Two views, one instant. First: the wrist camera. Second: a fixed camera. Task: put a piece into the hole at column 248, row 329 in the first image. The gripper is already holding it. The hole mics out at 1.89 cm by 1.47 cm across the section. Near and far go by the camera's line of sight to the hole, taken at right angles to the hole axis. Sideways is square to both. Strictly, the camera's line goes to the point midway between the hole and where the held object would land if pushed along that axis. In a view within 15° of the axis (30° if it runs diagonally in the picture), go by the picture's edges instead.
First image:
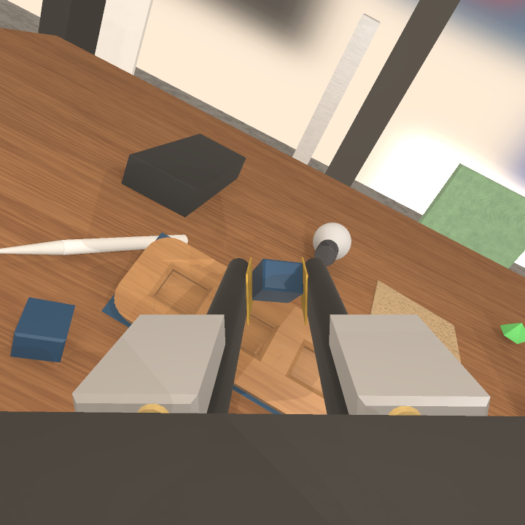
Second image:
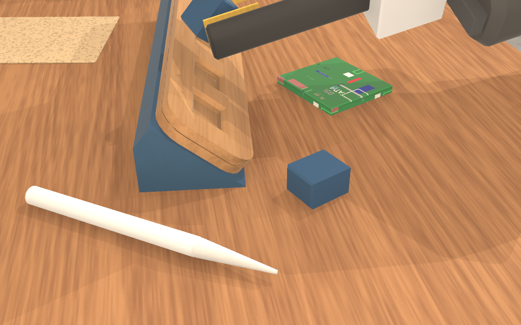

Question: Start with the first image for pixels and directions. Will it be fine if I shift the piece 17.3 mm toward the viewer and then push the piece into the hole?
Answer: No. Swing the piece's back end 8° to the left, pivoting on its leading end. Turn it 28° clockwise, as seen from its back end. Then make that move, and slide it straight in.

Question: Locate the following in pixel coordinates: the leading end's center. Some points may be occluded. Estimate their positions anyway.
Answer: x=269, y=288

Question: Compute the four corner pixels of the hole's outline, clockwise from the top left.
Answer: x=238, y=305, x=274, y=326, x=258, y=355, x=221, y=333

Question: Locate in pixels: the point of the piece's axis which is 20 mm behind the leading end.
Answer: x=283, y=275

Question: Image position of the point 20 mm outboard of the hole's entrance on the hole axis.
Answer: x=253, y=319

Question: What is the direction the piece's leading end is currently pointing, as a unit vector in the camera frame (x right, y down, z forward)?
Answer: [-0.25, 0.29, 0.92]

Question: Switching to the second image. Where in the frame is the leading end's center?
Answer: x=196, y=32

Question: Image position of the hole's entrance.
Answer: x=209, y=73

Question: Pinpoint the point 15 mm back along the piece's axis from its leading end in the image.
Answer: x=216, y=5

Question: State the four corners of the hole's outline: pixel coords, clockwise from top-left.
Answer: x=197, y=57, x=221, y=73, x=222, y=91, x=196, y=74

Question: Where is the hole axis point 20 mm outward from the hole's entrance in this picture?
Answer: x=235, y=42

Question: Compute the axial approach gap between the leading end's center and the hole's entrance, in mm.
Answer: 13.7 mm

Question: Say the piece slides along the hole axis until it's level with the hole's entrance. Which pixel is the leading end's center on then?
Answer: x=179, y=54

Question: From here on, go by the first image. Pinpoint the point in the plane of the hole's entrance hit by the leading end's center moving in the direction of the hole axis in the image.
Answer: x=264, y=297

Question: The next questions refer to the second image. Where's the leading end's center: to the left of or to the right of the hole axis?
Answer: left

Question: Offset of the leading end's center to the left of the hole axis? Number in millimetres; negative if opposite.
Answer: +16.5
